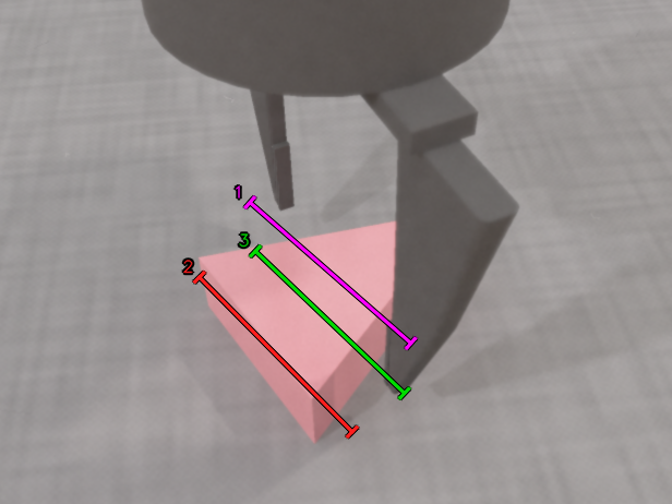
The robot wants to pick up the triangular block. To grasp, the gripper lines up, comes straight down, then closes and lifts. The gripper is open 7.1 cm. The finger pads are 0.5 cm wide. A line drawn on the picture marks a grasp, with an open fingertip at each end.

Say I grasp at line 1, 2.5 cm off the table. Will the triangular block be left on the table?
Yes
